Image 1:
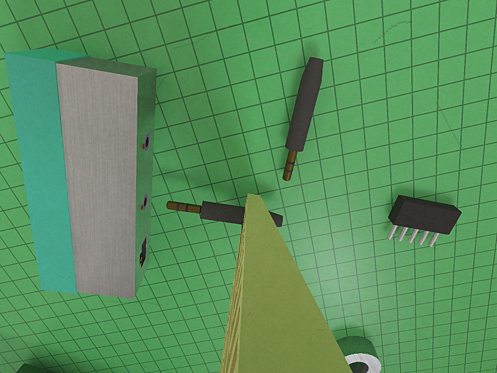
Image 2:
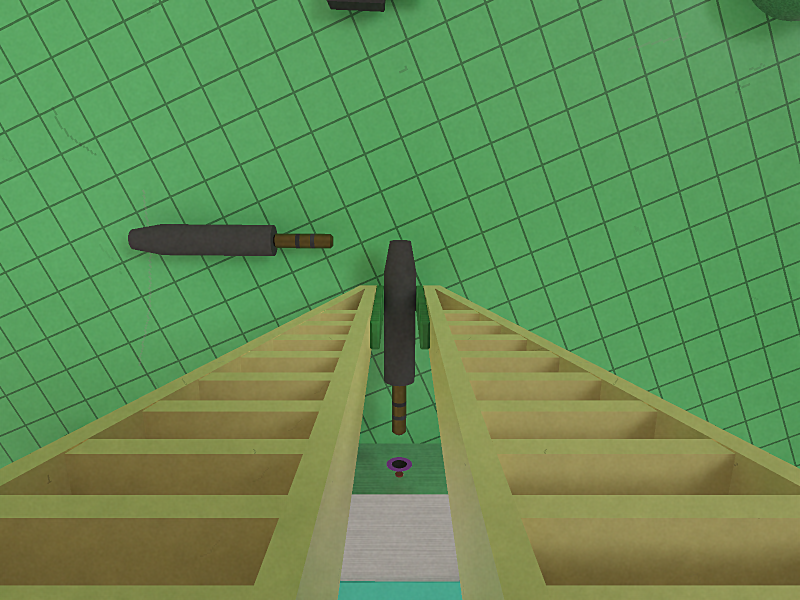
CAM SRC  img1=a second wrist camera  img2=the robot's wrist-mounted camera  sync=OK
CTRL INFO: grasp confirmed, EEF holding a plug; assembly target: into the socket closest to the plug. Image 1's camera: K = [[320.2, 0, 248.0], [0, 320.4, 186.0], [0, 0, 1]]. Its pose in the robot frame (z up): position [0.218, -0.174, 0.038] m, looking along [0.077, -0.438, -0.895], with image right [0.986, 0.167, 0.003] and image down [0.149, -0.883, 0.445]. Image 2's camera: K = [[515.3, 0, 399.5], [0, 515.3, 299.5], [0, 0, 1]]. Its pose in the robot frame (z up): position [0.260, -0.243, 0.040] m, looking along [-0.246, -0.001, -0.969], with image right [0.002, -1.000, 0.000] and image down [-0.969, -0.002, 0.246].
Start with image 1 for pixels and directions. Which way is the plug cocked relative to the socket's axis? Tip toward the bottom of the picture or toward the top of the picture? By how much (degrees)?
0°
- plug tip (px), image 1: (167, 204)
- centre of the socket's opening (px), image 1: (145, 201)
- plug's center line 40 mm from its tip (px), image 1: (263, 218)
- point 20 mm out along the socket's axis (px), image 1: (194, 208)
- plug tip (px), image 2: (399, 432)
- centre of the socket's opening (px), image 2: (399, 464)
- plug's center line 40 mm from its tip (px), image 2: (400, 274)
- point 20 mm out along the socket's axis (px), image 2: (399, 390)
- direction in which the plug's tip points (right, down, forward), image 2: [-0.01, 0.97, 0.24]
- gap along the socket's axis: 9 mm
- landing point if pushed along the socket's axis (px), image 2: (398, 464)
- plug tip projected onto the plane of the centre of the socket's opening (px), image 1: (145, 201)
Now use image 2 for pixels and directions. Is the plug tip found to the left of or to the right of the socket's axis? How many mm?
0 mm
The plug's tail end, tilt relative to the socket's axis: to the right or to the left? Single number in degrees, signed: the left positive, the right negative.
0
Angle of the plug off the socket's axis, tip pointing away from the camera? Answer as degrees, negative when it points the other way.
0
